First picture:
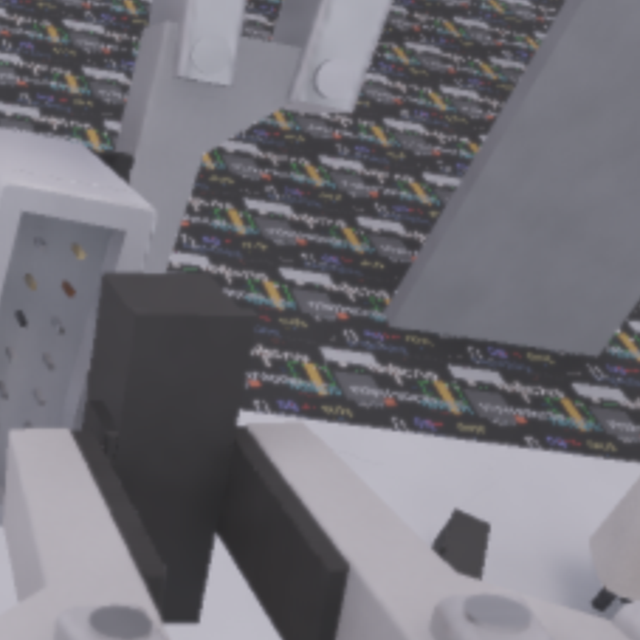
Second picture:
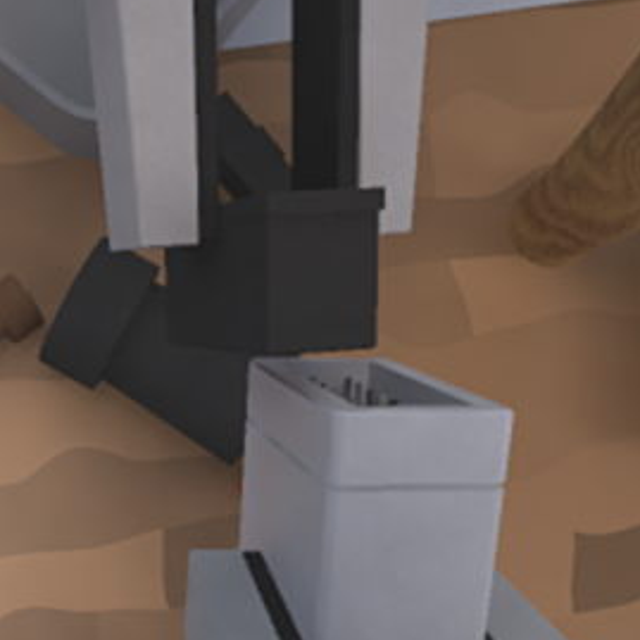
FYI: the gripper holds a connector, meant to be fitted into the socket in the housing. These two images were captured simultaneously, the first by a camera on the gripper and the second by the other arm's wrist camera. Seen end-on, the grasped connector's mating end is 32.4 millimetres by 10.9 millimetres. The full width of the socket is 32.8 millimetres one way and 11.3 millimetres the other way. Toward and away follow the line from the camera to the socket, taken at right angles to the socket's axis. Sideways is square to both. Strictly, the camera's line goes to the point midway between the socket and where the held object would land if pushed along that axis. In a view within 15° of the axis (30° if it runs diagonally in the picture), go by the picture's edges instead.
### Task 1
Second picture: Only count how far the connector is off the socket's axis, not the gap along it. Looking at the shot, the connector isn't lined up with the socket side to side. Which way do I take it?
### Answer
Right

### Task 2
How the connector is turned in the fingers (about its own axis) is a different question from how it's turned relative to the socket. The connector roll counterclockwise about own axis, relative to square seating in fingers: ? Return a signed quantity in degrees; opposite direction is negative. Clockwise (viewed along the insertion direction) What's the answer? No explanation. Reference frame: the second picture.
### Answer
-2

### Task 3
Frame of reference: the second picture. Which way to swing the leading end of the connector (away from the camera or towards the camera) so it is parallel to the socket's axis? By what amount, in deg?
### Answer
3° away

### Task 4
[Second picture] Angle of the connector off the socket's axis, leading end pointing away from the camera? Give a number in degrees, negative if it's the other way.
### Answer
-3

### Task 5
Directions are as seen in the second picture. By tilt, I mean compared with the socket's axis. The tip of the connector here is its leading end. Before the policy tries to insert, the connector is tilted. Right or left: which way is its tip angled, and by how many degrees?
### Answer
Right, 4 degrees

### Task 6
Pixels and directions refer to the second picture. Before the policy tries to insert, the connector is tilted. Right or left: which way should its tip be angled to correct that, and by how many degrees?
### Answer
Left, 4 degrees

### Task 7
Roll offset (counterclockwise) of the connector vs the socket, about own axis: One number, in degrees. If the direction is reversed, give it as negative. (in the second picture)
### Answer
9

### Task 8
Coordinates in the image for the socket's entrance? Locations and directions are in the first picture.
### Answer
[35, 368]

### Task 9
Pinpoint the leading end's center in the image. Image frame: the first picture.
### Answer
[132, 416]

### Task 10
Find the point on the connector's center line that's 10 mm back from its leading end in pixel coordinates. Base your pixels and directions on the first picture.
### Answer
[157, 458]

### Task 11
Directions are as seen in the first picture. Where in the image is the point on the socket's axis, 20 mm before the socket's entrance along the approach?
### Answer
[66, 434]

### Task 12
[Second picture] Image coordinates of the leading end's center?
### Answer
[259, 346]

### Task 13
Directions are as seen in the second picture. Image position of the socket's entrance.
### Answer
[363, 380]

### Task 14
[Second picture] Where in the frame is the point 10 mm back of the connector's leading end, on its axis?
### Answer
[258, 249]

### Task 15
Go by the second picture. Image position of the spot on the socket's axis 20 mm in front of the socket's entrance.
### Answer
[381, 181]

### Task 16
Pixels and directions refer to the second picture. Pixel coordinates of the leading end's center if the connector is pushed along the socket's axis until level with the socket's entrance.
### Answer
[257, 378]

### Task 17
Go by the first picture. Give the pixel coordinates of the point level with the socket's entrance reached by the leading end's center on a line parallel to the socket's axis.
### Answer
[126, 406]
